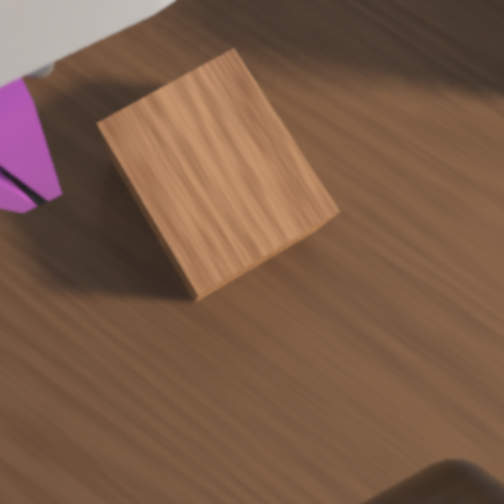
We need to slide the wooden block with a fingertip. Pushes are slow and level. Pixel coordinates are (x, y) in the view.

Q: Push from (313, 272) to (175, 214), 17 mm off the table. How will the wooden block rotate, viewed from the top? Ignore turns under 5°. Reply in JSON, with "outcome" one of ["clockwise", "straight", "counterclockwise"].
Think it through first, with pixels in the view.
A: In the view, it goes mostly left.
The center of mass is at (213, 181).
The push's line passes below the center of mass.
Pushing left, below the center of mass, turns it clockwise.
Answer: {"outcome": "clockwise"}
